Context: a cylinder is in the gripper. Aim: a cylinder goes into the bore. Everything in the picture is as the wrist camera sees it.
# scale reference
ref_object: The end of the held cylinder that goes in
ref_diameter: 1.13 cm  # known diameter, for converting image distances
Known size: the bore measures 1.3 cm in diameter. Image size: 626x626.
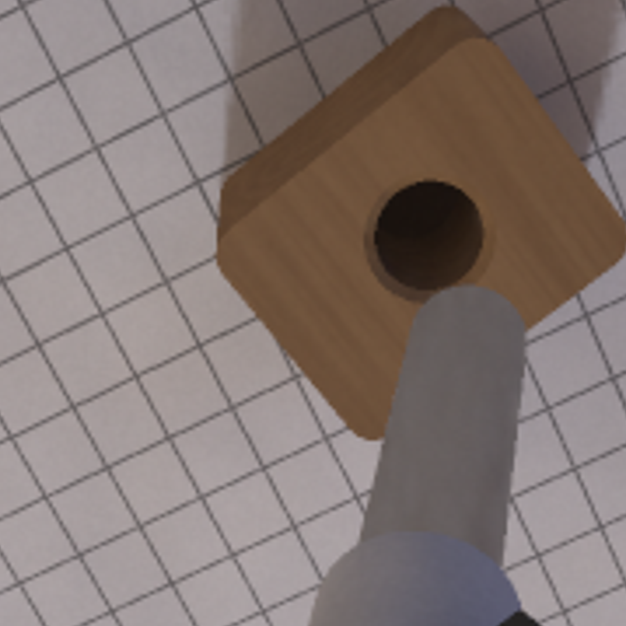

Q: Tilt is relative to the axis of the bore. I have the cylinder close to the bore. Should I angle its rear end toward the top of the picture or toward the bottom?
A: Top
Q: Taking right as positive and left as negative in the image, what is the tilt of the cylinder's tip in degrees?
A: 9.7°
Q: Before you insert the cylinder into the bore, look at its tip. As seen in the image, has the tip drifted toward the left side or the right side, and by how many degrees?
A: The right side, 9.7 degrees
